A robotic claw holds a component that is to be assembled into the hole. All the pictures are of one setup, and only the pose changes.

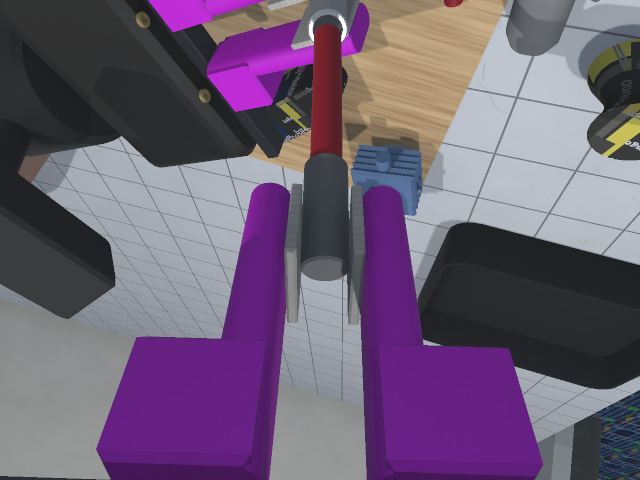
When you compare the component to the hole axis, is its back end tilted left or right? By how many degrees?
left, 1 deg

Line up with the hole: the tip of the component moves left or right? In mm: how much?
0.0 mm

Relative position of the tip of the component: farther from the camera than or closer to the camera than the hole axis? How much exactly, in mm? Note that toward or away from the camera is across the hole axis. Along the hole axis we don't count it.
closer, 0.4 mm

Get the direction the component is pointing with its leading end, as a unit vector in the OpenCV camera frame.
[0.02, -0.84, 0.54]

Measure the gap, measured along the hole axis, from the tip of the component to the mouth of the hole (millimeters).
5.0 mm

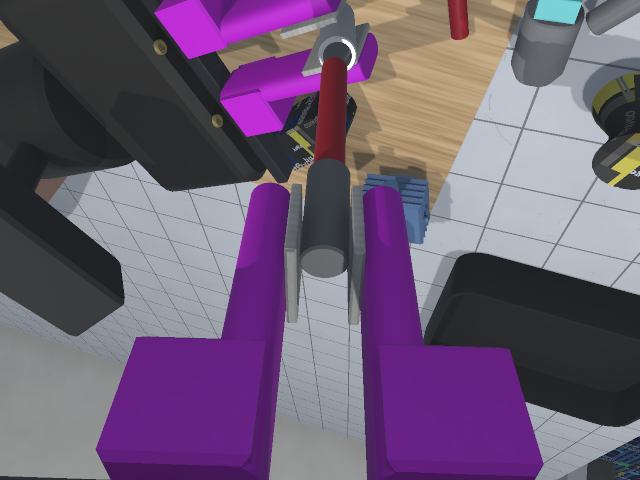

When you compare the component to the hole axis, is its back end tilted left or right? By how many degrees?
left, 1 deg

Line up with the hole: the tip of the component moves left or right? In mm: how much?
right, 0.8 mm

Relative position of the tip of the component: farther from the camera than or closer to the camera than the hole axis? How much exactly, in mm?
farther, 2.2 mm

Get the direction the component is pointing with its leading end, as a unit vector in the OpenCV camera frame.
[0.05, -0.74, 0.68]

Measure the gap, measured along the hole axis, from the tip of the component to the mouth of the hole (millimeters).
3.8 mm

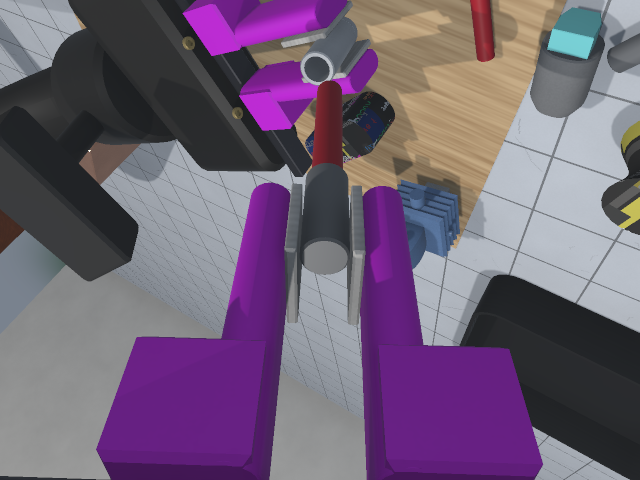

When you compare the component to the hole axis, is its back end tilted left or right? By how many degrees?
right, 15 deg

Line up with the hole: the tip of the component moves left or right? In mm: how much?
left, 7.7 mm

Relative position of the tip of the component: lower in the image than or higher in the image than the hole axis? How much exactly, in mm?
lower, 0.5 mm

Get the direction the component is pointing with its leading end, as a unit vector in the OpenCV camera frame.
[0.03, -0.65, 0.76]

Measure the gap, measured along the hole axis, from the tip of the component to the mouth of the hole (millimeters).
12.9 mm

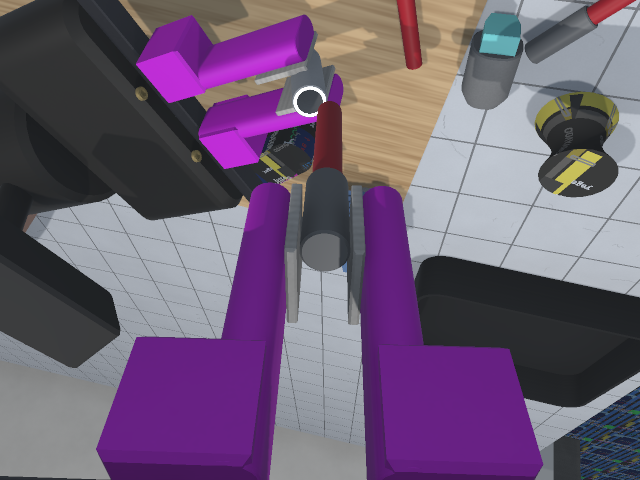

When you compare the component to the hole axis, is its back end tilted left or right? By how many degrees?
left, 4 deg

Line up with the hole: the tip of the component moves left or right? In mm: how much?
left, 5.6 mm

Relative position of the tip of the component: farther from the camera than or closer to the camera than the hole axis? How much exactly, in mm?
closer, 1.4 mm

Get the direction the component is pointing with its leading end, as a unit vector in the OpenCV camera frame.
[0.03, -0.56, 0.83]

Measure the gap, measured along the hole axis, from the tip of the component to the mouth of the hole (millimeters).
11.7 mm

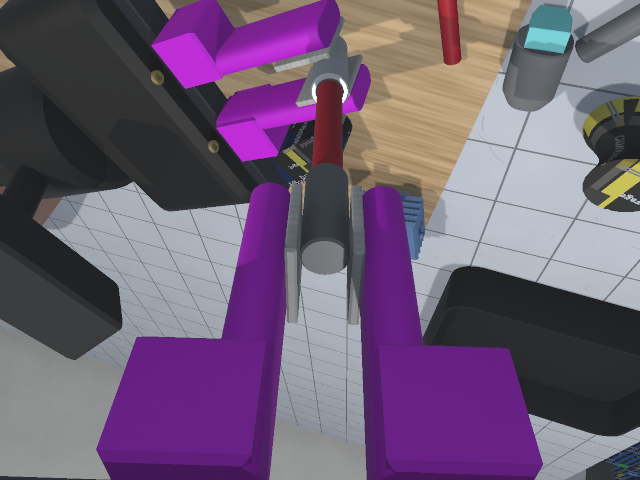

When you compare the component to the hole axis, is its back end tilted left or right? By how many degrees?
0 deg

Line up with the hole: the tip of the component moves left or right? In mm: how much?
0.0 mm

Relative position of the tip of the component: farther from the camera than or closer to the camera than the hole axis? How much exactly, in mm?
0.0 mm

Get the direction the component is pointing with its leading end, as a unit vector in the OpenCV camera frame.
[0.03, -0.65, 0.76]

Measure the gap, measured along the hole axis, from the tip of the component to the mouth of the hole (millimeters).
0.1 mm

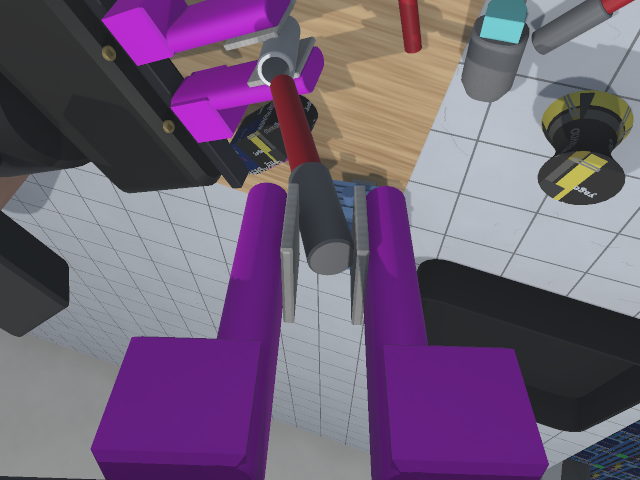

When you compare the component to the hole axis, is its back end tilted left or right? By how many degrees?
right, 12 deg

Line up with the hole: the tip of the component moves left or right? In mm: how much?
left, 2.9 mm

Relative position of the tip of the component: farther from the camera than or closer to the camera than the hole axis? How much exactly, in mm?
farther, 2.0 mm

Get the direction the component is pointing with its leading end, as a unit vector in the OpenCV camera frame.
[-0.18, -0.67, 0.72]

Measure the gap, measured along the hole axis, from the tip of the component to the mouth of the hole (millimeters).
4.7 mm

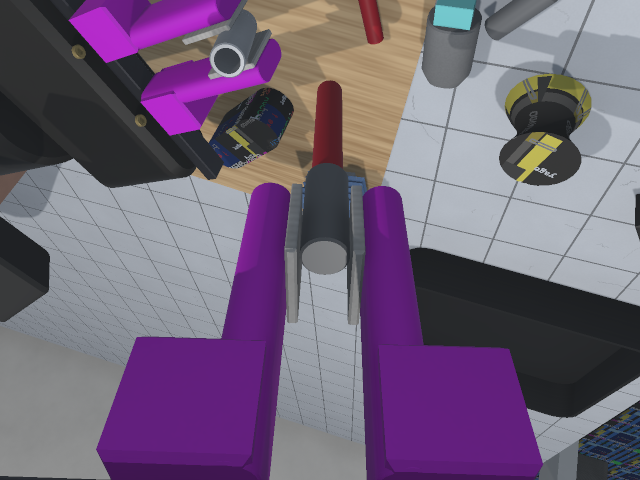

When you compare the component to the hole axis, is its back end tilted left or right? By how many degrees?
0 deg

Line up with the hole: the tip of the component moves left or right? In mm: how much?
left, 31.8 mm

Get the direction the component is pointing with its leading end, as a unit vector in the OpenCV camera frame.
[0.03, -0.65, 0.76]

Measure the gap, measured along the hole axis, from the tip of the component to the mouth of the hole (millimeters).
14.6 mm

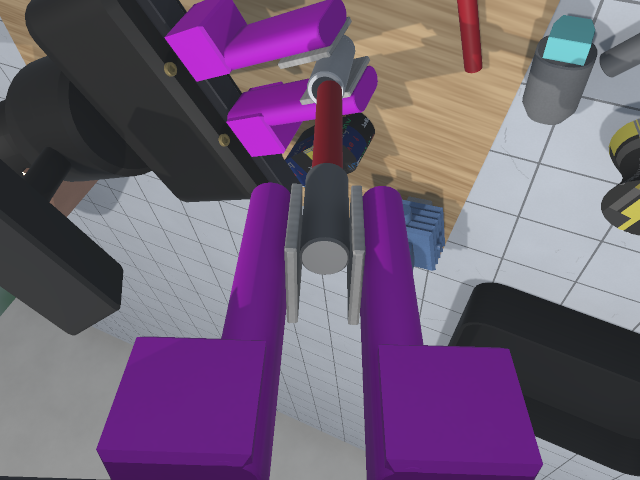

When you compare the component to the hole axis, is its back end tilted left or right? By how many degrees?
right, 7 deg

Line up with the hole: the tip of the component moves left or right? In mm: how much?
left, 1.3 mm

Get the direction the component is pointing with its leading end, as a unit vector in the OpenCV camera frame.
[0.03, -0.65, 0.76]

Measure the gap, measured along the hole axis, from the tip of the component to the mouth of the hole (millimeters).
0.6 mm
